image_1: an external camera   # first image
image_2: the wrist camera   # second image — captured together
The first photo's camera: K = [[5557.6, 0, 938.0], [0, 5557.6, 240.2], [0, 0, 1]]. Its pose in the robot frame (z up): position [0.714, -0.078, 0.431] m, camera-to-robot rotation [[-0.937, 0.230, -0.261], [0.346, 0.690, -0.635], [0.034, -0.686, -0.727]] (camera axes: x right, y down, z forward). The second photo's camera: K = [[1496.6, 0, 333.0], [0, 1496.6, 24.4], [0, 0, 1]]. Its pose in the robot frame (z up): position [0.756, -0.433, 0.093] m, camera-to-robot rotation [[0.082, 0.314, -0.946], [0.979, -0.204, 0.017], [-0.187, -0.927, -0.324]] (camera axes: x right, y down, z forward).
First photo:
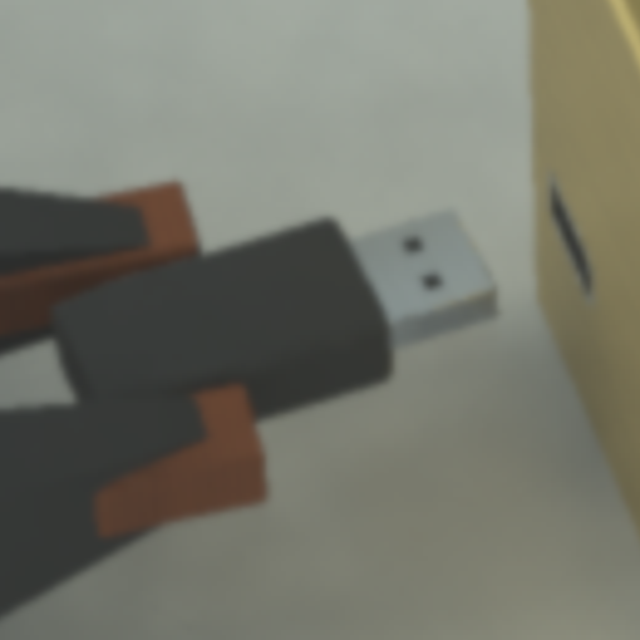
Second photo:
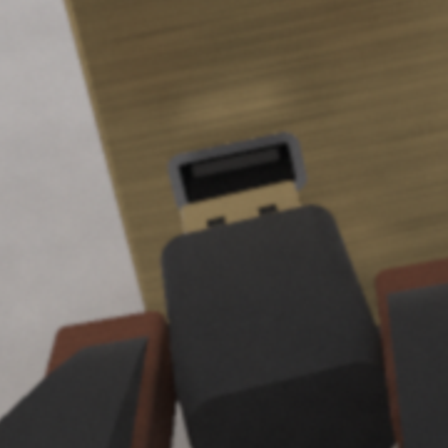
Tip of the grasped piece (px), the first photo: (476, 262)
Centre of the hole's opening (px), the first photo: (570, 238)
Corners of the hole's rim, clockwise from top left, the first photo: (551, 178), (589, 264), (590, 298), (552, 212)
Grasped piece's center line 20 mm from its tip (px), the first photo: (287, 320)
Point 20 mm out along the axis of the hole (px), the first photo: (378, 284)
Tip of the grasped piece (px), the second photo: (240, 212)
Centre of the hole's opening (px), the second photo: (237, 172)
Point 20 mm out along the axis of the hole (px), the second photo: (241, 256)
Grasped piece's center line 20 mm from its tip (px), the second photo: (263, 302)
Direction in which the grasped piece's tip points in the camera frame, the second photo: [-0.16, -0.30, 0.94]
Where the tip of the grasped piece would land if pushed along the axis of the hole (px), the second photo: (238, 173)
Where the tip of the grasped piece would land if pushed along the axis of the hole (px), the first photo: (571, 239)
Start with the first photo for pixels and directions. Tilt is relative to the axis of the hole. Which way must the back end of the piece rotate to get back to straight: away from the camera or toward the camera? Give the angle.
Away from the camera, 3.2°
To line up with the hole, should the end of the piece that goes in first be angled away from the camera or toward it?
toward
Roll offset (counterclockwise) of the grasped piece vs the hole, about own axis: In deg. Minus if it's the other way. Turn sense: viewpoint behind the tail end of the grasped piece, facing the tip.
-0.6
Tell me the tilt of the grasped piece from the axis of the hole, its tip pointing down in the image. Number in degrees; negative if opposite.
-3.5
